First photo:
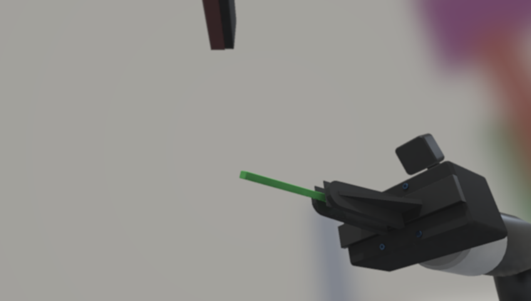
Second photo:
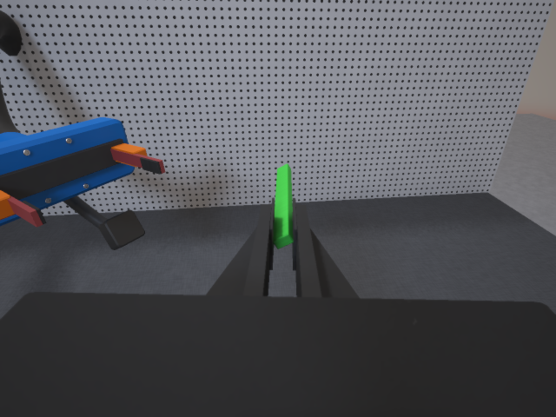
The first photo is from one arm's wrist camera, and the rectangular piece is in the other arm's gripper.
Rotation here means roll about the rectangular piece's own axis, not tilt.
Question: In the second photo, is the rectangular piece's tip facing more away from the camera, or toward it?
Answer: Away
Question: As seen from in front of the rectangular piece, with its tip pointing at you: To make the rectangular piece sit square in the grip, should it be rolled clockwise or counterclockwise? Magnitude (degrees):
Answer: 30° counterclockwise
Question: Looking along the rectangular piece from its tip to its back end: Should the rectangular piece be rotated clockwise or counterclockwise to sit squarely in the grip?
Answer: Counterclockwise
